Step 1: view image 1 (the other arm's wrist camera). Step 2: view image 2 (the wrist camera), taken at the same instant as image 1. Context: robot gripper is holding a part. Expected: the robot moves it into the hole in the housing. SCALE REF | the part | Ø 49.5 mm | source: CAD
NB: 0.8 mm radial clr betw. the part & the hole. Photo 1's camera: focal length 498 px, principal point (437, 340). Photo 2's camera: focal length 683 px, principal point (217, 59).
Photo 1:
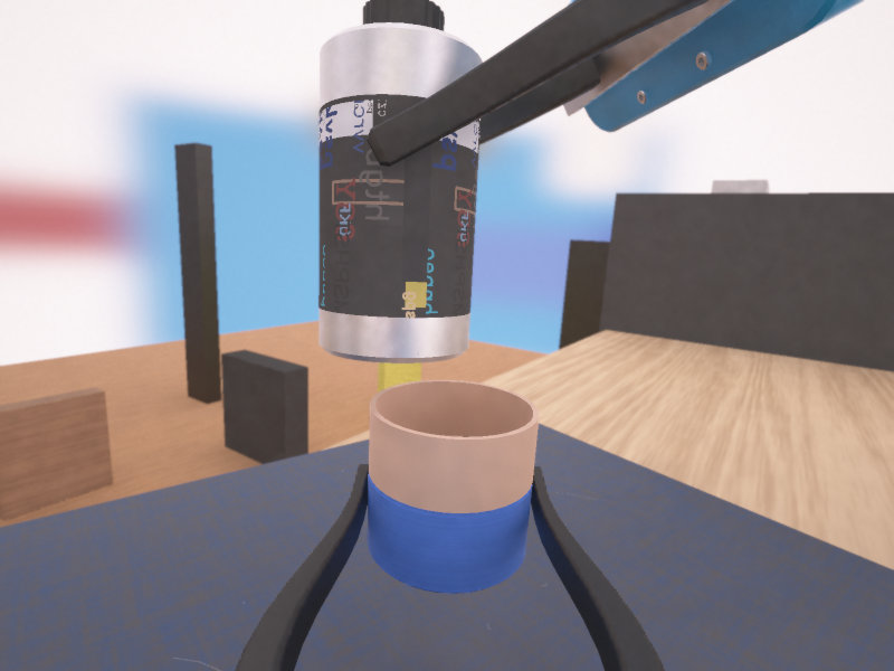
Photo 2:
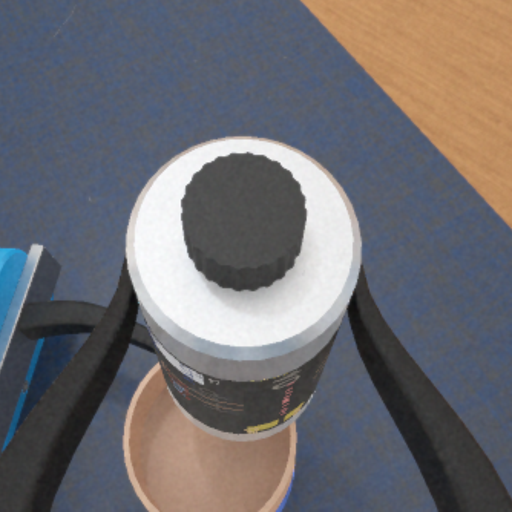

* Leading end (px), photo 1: (394, 349)
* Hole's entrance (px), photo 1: (454, 405)
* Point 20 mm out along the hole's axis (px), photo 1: (457, 345)
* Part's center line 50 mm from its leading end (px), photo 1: (398, 195)
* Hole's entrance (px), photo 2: (209, 432)
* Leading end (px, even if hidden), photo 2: (241, 353)
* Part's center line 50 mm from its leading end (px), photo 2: (242, 299)
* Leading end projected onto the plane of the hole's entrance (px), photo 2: (243, 366)
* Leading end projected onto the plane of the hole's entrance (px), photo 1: (393, 393)
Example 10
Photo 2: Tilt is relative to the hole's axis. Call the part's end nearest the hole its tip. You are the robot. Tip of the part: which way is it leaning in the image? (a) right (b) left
b
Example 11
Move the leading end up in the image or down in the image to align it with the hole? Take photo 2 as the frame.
Down
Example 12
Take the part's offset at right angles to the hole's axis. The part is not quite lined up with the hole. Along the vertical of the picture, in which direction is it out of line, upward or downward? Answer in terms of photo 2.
Upward
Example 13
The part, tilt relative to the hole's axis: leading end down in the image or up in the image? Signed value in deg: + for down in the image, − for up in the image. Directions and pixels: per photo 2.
0
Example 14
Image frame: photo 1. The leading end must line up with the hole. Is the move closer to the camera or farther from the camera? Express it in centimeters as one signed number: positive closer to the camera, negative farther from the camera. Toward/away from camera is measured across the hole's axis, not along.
0.87
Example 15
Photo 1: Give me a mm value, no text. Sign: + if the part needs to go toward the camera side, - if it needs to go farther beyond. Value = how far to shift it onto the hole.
8.7
